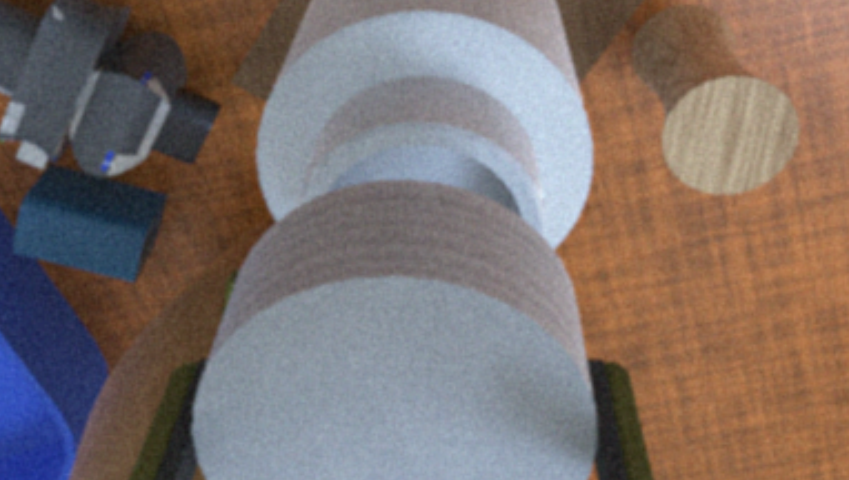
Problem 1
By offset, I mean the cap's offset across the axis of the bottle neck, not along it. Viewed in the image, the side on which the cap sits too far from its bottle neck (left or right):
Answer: Left
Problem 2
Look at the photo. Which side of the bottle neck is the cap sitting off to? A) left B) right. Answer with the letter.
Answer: A
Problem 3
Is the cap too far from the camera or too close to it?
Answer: Too close to the camera, by 7 mm.
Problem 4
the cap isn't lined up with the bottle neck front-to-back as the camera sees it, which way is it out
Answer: forward, toward the camera
